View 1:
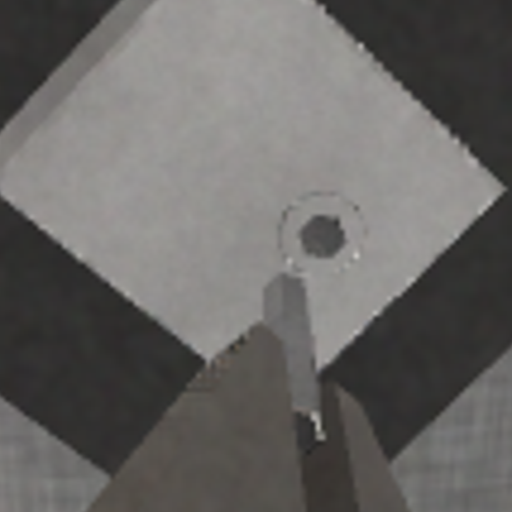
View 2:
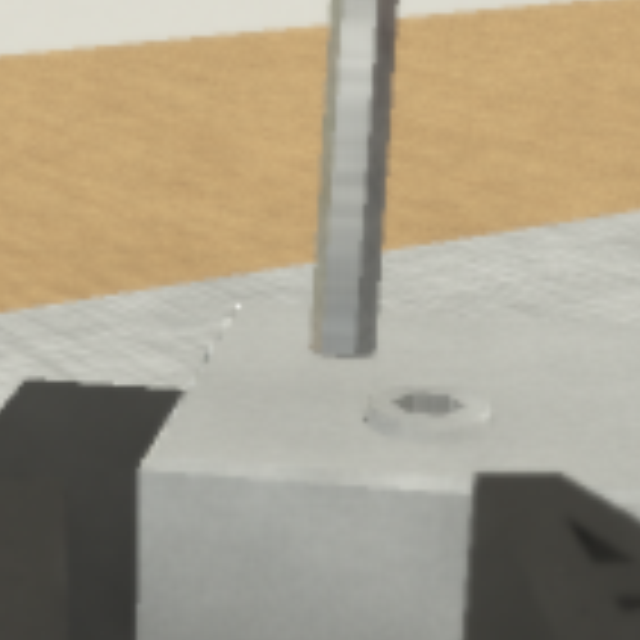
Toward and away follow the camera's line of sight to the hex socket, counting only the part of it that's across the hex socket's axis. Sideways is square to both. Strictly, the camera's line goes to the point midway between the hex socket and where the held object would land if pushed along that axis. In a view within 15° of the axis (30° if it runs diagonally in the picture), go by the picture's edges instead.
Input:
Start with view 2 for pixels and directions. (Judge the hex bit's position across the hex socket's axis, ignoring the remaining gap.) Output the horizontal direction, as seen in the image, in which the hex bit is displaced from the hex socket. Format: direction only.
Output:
left
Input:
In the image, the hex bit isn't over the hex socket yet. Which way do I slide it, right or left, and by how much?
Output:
Right, 7.0 mm
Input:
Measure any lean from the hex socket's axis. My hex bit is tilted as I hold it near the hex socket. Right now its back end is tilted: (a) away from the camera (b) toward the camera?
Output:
a
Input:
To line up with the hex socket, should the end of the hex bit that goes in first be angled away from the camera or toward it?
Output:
away
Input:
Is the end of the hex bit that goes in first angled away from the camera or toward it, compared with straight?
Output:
toward
